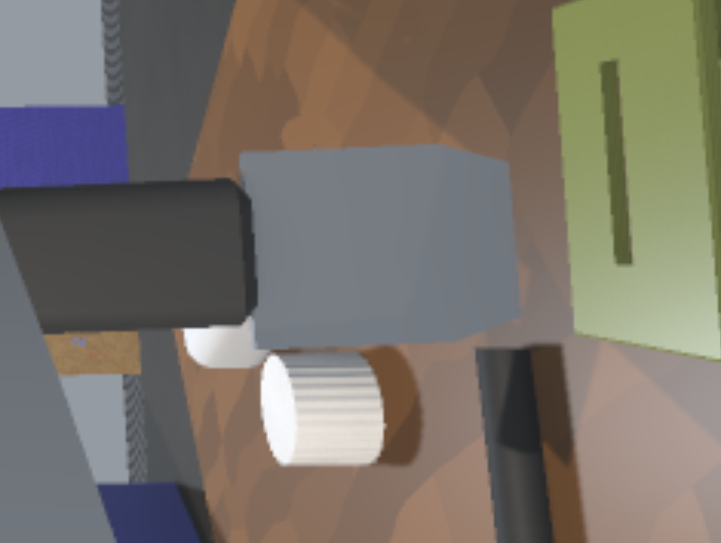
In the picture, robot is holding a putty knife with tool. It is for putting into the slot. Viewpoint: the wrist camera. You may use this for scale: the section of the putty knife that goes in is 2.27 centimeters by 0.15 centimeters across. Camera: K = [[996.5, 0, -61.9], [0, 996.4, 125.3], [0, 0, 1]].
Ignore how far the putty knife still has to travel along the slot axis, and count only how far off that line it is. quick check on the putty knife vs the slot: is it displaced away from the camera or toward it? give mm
toward the camera, 3 mm

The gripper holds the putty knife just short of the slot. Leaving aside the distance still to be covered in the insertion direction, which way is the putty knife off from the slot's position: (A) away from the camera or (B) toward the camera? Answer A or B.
B

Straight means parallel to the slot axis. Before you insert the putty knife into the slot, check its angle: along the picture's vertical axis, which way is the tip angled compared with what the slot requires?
Up

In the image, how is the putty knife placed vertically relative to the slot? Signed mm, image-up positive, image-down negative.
-9 mm

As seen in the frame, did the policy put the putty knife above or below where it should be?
Below
